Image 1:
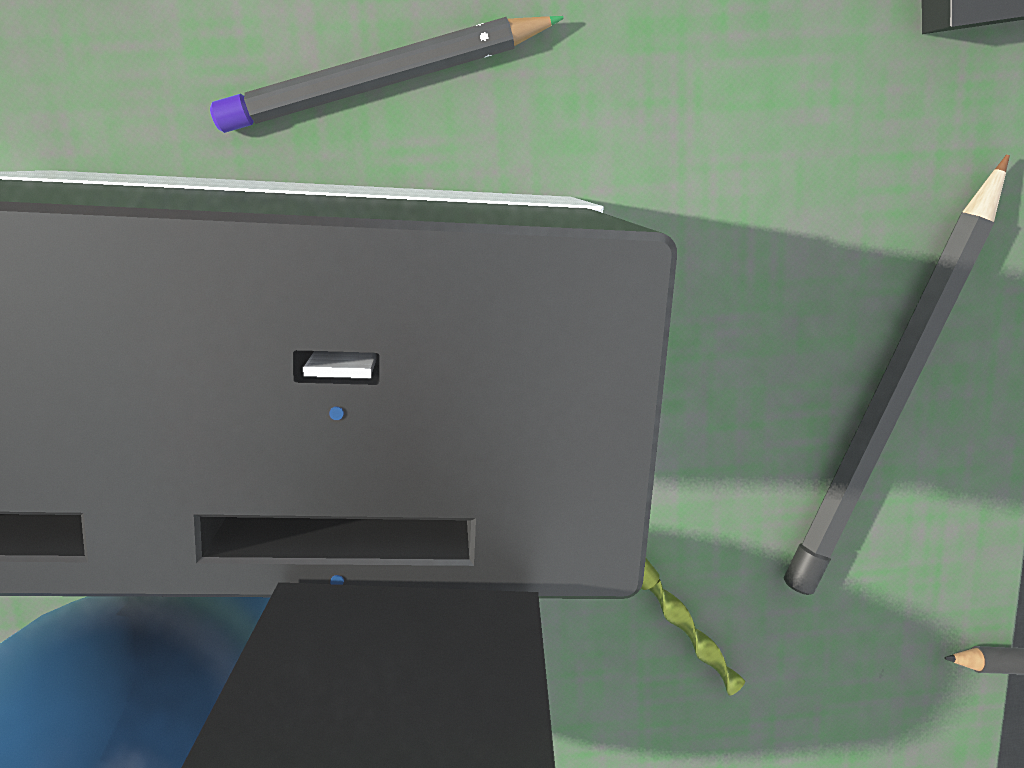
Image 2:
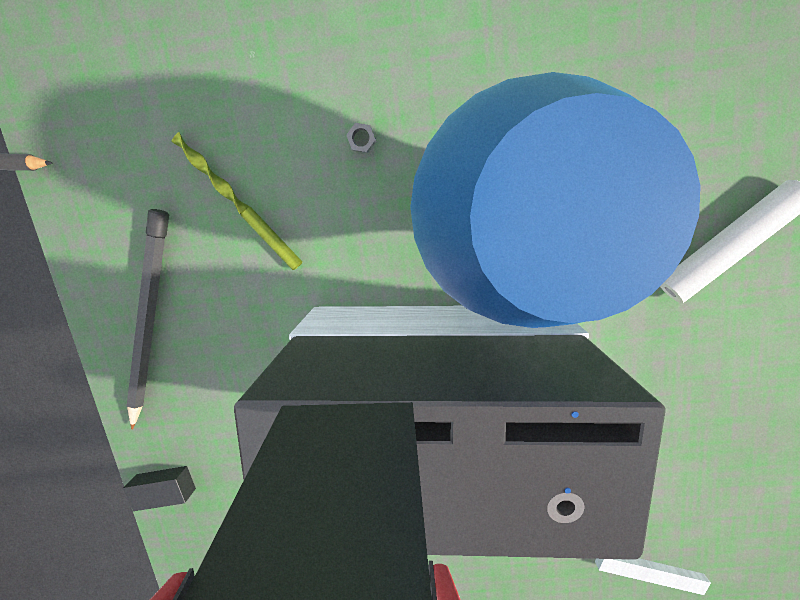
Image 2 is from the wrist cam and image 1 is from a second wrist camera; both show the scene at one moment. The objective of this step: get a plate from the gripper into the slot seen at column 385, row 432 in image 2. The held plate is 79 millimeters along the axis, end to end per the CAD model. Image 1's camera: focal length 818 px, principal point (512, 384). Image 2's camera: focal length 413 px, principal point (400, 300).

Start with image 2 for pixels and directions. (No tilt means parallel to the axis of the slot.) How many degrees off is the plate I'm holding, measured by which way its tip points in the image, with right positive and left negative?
-3.6°
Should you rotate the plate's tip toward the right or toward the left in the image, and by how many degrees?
Toward the right, 3.6°
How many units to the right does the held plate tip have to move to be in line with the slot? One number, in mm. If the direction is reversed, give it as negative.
+13.0
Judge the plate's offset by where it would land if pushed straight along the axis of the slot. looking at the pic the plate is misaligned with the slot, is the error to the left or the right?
to the left
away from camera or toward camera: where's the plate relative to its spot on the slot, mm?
toward camera, 6.1 mm
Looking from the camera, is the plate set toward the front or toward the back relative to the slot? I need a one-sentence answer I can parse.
It is set toward the front.
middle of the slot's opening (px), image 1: (337, 540)
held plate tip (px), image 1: (408, 602)
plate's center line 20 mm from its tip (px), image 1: (392, 681)
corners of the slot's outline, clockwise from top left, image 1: (198, 518), (471, 522), (469, 561), (200, 559)
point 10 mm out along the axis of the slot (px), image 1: (328, 572)
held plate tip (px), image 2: (347, 411)
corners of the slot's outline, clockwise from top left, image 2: (321, 422), (451, 423), (450, 442), (322, 441)
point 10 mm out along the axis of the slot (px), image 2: (383, 451)
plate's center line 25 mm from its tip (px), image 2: (337, 464)
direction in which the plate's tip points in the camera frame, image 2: [-0.02, -0.26, 0.97]
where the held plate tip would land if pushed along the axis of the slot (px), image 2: (349, 407)
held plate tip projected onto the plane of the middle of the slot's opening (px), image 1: (409, 593)
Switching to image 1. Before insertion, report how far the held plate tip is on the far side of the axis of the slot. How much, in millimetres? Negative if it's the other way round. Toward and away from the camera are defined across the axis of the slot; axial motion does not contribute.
+7.3
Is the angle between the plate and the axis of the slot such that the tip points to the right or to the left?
right
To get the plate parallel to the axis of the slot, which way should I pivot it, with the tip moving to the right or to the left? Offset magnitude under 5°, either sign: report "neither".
neither
